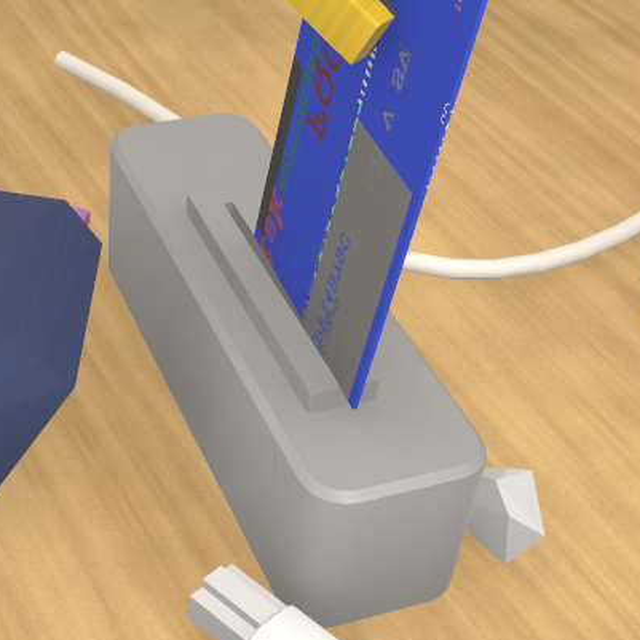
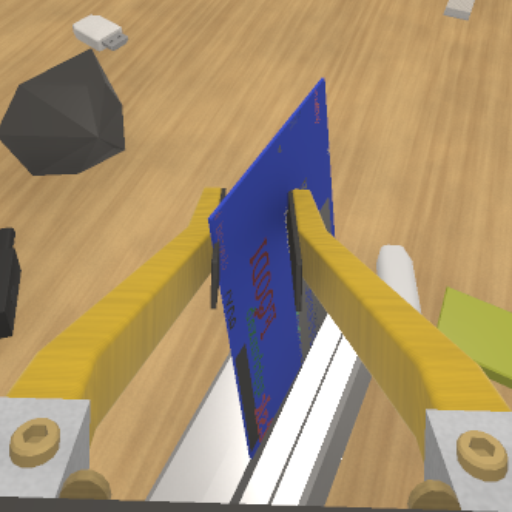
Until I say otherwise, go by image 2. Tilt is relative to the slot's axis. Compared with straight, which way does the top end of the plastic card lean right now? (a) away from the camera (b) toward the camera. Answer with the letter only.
a

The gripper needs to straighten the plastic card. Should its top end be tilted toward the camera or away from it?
toward

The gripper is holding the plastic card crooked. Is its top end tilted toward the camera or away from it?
away

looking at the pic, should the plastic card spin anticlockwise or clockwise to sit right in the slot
anticlockwise

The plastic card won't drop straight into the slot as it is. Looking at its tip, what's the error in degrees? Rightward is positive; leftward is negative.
+4.9°

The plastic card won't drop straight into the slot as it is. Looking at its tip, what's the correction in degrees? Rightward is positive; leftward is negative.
-4.9°

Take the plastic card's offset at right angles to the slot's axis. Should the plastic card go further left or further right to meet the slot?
left

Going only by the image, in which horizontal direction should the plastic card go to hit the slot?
Leftward

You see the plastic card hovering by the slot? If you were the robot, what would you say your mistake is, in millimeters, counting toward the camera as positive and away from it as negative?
-12 mm

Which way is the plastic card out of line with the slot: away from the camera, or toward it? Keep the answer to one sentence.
It is out of line away from the camera.

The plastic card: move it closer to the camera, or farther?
Closer

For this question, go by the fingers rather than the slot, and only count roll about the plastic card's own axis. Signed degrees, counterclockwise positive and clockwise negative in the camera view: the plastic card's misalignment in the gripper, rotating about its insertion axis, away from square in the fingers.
-31.1°
